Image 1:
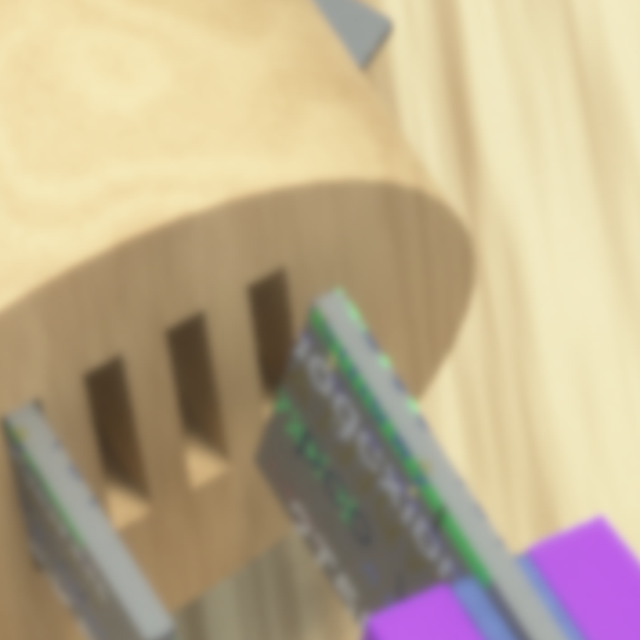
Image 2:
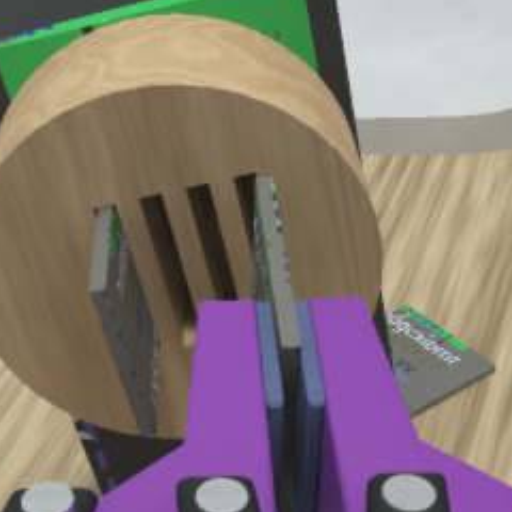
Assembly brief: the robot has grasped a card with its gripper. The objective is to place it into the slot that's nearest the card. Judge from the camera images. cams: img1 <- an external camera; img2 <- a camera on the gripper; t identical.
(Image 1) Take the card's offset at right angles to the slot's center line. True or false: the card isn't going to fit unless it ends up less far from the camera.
False

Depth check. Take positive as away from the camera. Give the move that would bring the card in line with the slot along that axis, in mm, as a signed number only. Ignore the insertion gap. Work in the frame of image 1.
+2.0

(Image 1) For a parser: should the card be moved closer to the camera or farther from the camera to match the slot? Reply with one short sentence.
It should be moved farther from the camera.

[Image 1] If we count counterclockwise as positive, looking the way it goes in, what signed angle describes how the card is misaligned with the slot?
-12°

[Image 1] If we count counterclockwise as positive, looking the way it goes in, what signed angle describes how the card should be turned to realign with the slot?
12°

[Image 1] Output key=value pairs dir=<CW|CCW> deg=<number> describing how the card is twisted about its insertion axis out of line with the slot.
dir=CW deg=12

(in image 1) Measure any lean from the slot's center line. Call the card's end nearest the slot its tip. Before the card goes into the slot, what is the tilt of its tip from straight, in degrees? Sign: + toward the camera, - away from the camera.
+6°
